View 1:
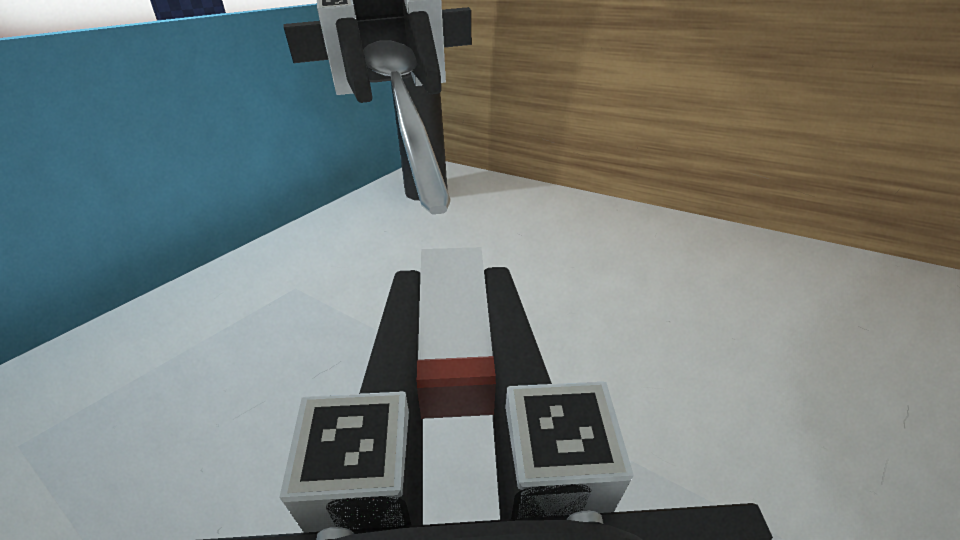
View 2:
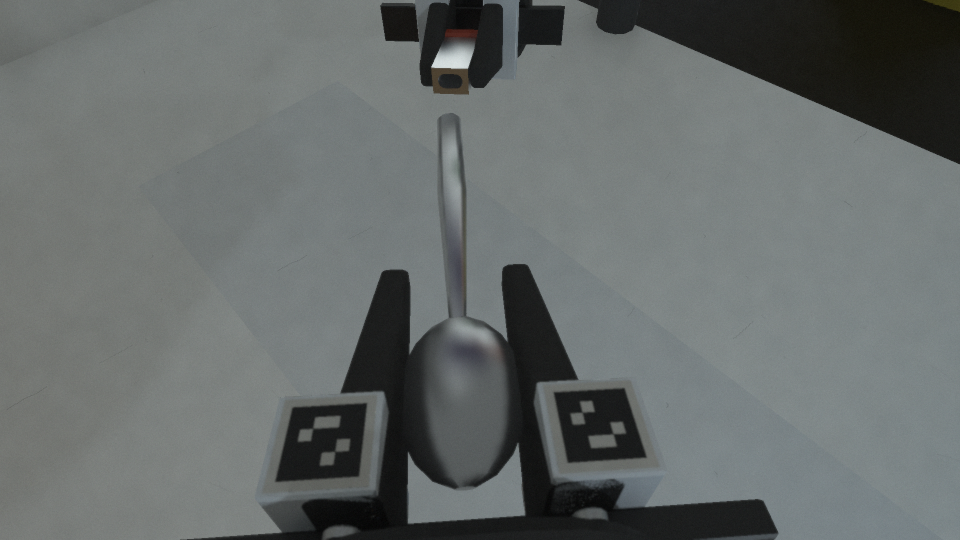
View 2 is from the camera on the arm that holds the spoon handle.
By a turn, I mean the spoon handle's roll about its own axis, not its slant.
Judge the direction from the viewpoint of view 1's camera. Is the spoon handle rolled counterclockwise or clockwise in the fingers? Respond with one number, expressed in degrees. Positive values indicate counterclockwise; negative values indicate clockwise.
-5
